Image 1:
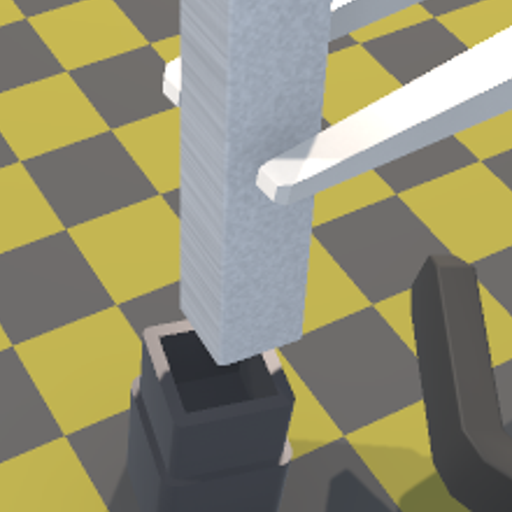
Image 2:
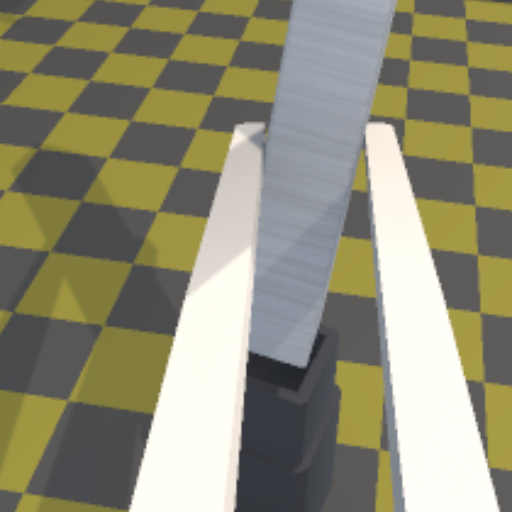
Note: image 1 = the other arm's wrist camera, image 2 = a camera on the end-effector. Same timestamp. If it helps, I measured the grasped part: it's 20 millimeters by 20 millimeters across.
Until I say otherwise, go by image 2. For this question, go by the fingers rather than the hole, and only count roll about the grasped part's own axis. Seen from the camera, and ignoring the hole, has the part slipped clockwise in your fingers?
Yes

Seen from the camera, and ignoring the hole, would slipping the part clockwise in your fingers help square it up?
No

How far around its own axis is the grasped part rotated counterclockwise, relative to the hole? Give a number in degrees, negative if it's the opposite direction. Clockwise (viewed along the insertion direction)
8
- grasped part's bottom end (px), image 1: (240, 321)

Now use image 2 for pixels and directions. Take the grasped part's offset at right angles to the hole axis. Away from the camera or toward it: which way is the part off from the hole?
toward

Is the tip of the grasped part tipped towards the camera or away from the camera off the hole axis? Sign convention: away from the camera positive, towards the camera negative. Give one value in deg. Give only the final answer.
1
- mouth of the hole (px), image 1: (217, 365)
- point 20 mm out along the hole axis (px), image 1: (225, 308)
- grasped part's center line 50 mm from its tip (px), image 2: (311, 163)
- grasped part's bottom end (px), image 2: (276, 327)
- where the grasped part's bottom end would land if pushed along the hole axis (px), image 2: (274, 364)
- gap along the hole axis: 12.2 mm
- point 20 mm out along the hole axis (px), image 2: (278, 289)
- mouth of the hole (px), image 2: (275, 350)
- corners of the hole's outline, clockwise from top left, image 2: (254, 311), (326, 335), (297, 392), (220, 365)
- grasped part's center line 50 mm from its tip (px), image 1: (248, 137)

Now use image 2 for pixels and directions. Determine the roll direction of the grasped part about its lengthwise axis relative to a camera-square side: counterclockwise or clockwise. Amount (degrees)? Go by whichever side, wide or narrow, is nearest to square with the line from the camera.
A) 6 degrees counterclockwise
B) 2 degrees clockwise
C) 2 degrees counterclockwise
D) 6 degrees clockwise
D

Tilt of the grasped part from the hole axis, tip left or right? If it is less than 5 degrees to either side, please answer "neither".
left
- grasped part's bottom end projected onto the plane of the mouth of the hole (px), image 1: (234, 355)

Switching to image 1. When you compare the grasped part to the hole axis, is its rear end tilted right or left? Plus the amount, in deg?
left, 4 degrees

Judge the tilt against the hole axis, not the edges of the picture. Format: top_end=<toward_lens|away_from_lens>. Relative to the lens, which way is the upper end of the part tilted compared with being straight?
top_end=away_from_lens

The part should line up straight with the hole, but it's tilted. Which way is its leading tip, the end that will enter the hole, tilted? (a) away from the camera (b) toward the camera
b
